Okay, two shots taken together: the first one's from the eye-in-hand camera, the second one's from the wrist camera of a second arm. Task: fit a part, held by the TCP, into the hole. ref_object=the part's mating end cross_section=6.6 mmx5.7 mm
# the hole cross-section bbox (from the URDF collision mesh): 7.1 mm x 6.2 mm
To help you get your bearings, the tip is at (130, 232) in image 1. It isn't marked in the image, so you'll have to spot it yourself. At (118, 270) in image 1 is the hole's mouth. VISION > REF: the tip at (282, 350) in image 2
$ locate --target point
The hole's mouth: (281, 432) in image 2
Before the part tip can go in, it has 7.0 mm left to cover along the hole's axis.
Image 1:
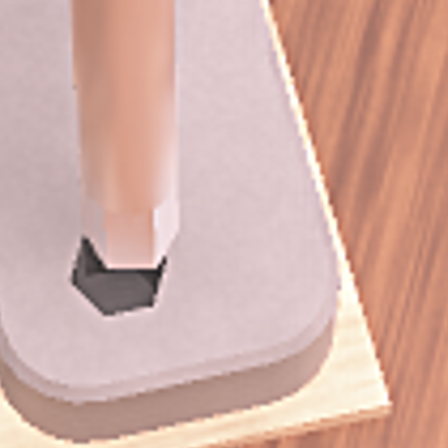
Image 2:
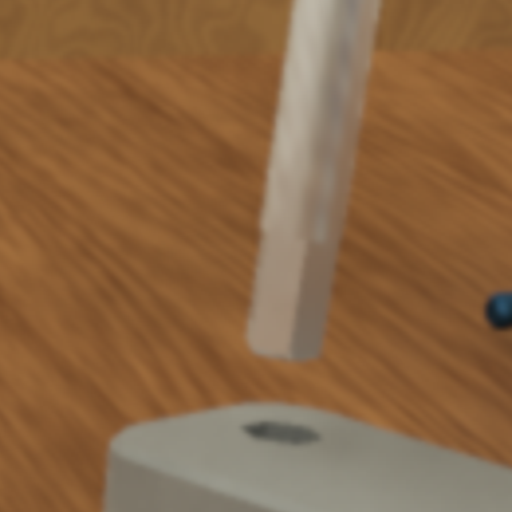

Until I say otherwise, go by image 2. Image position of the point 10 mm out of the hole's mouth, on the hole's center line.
(295, 314)

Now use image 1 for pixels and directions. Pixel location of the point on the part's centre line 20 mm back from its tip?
(125, 101)

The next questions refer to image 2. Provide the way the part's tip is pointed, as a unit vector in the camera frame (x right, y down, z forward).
[-0.12, 0.92, 0.36]

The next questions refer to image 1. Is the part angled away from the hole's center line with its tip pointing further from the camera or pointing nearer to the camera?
Nearer

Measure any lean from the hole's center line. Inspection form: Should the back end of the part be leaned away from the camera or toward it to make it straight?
The back end should be leaned 3° toward the camera.

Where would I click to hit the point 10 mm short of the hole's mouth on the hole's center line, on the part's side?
(117, 215)

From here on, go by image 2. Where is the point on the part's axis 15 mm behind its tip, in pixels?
(310, 169)

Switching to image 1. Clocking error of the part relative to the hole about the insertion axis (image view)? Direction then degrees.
CW 13 deg

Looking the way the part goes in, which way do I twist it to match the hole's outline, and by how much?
Counterclockwise, 13°

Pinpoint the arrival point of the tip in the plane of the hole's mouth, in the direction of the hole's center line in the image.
(131, 270)

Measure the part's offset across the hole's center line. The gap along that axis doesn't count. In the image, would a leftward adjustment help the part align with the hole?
Yes

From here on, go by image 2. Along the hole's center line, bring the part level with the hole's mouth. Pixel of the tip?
(273, 433)
